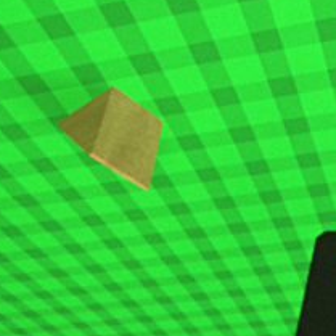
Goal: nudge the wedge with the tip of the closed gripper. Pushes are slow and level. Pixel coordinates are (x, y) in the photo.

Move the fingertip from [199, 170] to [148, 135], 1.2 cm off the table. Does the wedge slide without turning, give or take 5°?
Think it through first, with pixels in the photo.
In the photo, it goes mostly left.
The center of mass is at [112, 138].
The push's line passes above the center of mass.
Pushing left, above the center of mass, turns it counterclockwise.
Answer: No.
